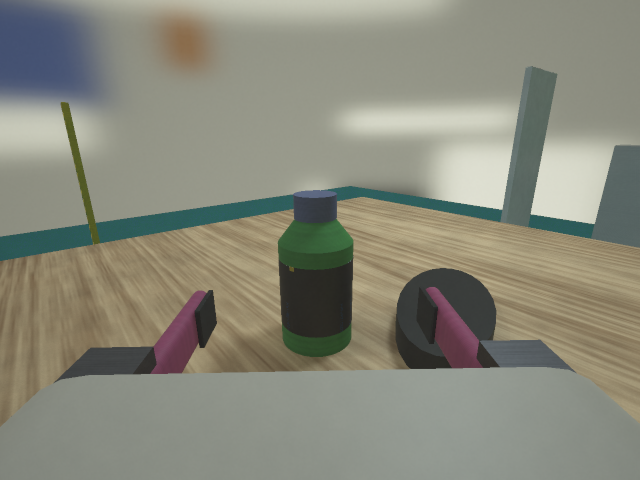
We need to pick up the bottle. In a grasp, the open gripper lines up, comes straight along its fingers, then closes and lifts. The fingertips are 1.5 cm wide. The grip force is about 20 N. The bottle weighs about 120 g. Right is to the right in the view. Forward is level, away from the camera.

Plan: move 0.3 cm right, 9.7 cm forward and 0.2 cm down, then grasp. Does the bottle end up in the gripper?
Yes

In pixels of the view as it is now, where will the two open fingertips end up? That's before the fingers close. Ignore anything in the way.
(263, 237) and (381, 236)

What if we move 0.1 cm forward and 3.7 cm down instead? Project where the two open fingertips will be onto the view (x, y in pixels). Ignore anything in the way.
(225, 381) and (409, 377)
